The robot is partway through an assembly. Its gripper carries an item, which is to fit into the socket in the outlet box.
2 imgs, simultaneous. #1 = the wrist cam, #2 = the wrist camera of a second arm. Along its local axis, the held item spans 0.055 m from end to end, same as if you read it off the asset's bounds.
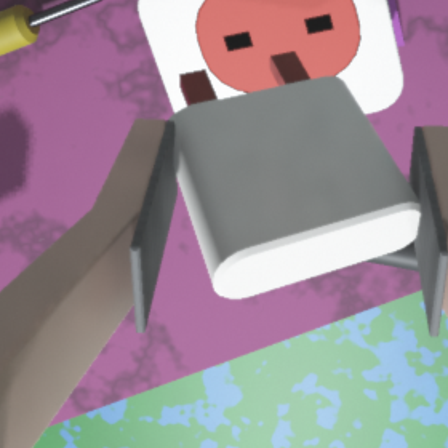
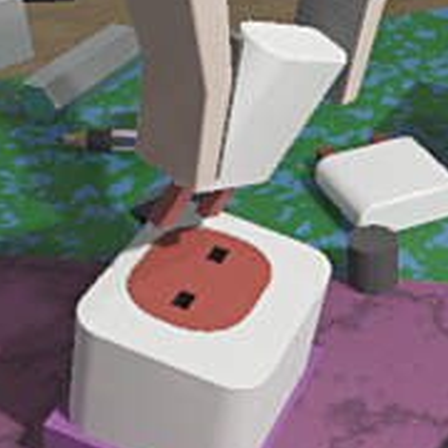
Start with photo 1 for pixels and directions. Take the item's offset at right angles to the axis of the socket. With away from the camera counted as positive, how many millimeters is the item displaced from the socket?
-1.6 mm
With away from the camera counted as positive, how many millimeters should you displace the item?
1.6 mm
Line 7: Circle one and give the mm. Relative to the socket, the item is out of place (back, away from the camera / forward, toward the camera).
Forward, toward the camera, 1.6 mm
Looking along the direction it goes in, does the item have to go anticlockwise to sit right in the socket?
Yes
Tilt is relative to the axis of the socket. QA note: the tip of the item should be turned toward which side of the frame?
Right
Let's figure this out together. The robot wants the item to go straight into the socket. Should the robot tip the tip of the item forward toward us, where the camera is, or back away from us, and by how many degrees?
Back away from us, 9 degrees.
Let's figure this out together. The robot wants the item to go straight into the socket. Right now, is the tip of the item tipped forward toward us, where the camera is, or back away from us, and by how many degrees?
Forward toward us, 9 degrees.
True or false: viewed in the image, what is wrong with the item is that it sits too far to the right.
False
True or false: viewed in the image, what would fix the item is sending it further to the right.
True
